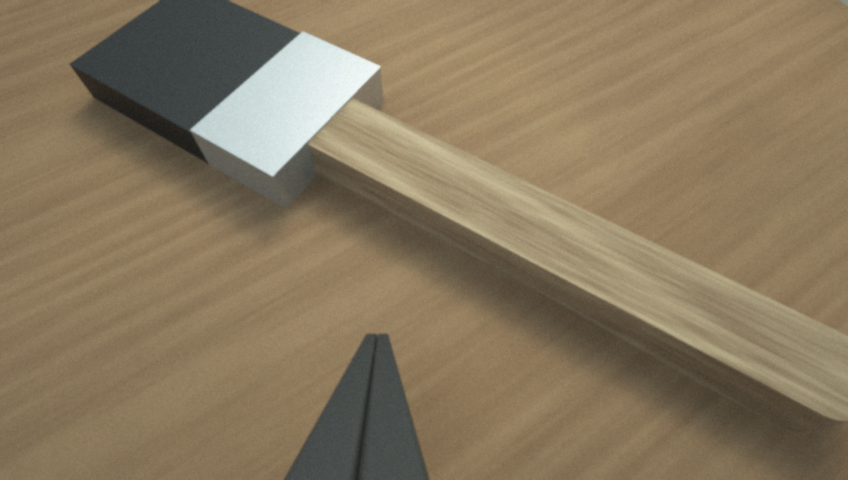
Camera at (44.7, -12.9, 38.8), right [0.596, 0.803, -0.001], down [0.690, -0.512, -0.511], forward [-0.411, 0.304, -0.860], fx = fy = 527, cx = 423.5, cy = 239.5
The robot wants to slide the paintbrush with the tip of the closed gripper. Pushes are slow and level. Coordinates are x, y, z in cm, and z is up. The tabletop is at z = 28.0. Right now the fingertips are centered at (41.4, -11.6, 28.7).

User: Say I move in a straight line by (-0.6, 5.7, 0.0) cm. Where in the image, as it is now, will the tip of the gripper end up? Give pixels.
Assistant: (565, 191)

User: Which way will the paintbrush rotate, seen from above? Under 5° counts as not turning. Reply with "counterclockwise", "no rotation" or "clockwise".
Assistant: counterclockwise

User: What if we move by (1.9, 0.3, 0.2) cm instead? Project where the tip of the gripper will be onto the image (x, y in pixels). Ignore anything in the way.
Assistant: (448, 416)
